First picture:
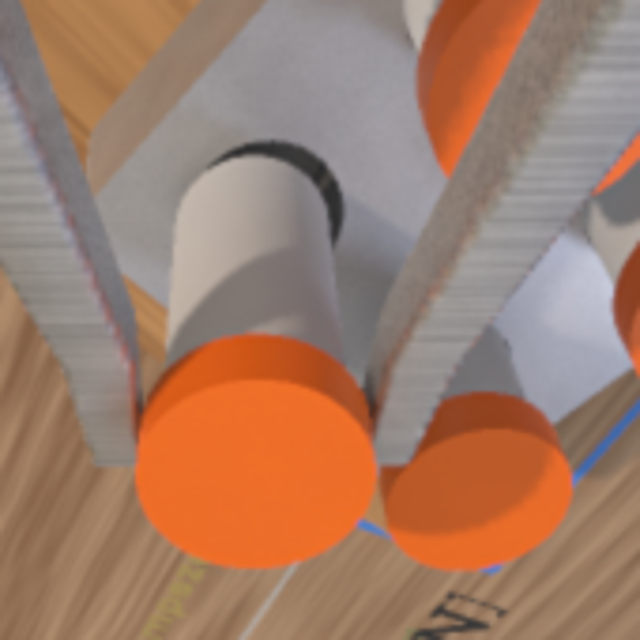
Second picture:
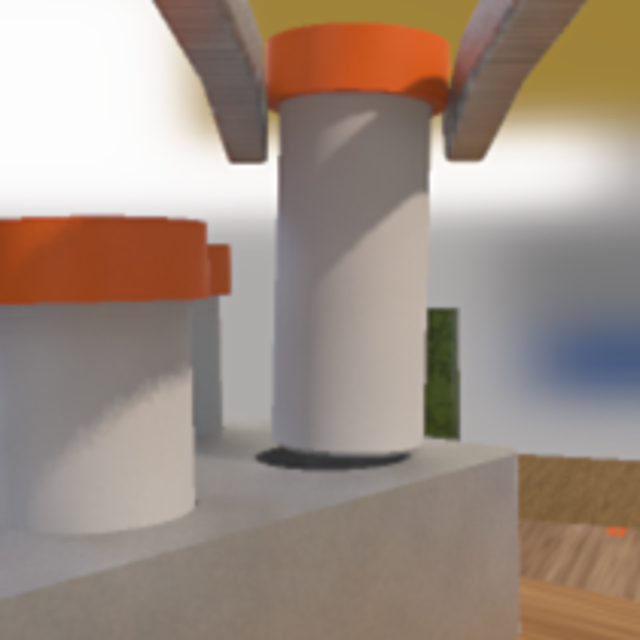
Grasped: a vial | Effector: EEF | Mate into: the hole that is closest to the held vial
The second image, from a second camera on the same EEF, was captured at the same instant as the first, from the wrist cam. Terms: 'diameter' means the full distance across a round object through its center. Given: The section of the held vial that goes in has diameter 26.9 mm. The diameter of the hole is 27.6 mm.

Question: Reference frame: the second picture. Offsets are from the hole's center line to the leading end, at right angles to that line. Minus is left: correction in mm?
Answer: -2 mm
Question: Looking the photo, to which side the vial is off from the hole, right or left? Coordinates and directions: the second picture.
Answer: Right
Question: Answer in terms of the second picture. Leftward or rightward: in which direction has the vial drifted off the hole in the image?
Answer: Rightward
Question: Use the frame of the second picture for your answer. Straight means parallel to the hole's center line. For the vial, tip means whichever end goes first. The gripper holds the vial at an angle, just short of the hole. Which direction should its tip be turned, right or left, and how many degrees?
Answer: Right, 3 degrees
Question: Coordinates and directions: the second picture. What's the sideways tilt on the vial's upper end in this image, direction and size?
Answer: Right, 3°
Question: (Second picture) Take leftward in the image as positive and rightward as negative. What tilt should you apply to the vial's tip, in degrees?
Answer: -3°
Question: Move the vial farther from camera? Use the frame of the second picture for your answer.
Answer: No
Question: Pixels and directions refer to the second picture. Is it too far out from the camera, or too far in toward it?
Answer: Too far out from the camera, 1 mm.
